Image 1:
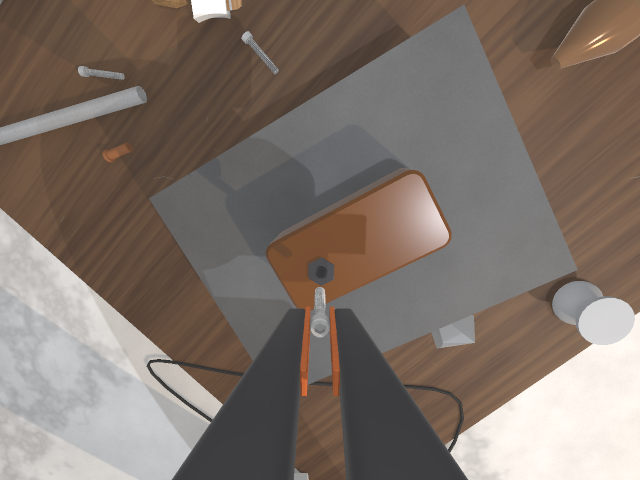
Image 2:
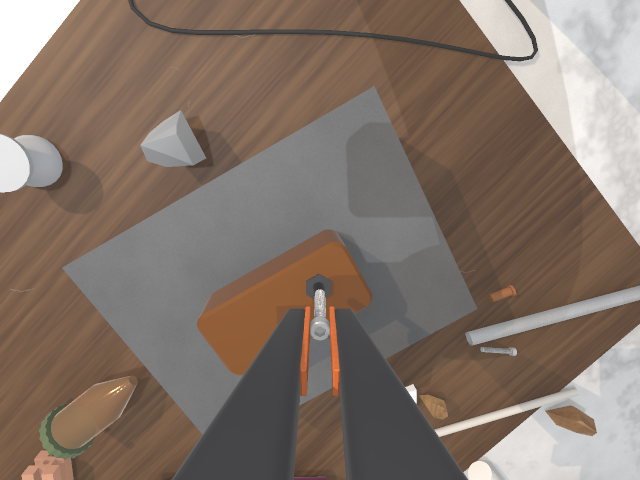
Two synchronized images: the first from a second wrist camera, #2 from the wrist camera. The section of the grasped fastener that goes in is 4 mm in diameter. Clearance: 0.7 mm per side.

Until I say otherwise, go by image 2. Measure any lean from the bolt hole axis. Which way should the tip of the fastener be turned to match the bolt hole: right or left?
Left
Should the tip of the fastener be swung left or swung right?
It should be swung left.
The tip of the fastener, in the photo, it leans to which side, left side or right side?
right
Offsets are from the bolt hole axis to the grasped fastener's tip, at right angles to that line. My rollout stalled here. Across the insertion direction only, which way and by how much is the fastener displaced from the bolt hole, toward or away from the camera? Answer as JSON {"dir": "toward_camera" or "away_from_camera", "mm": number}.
{"dir": "toward_camera", "mm": 3.2}
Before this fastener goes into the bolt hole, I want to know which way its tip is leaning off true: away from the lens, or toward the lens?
Away from the lens
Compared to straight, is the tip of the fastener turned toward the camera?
No
